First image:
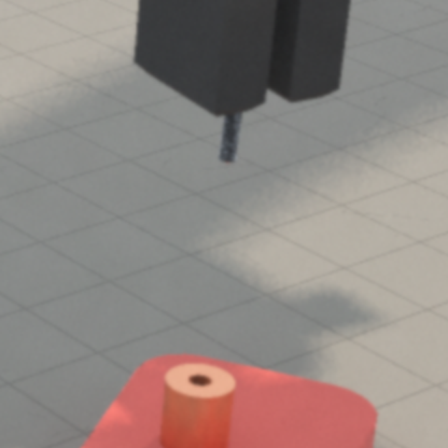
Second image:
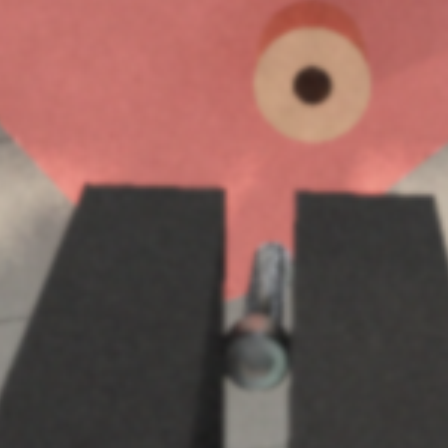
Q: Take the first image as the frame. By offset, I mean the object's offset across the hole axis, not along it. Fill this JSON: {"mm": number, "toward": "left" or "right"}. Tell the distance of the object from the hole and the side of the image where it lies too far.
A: {"mm": 1, "toward": "right"}

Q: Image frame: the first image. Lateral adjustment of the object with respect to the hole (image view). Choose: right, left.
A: Left

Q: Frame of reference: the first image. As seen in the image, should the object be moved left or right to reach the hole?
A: Left

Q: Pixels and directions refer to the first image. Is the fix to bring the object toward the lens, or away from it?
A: Toward the lens, 4 mm.
